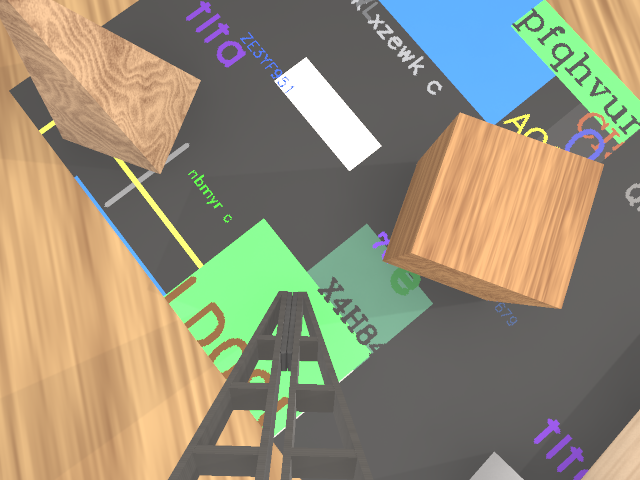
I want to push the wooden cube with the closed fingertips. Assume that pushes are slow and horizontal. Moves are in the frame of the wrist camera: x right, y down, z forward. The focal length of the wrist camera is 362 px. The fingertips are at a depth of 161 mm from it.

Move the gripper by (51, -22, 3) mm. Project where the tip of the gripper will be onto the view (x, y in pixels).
(406, 251)

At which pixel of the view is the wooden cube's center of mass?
(475, 220)

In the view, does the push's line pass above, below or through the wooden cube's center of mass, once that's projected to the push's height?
Through it

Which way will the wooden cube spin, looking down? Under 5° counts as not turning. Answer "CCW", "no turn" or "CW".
no turn

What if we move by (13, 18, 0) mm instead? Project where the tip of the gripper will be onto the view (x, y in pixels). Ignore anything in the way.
(322, 340)

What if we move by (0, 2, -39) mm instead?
(284, 327)
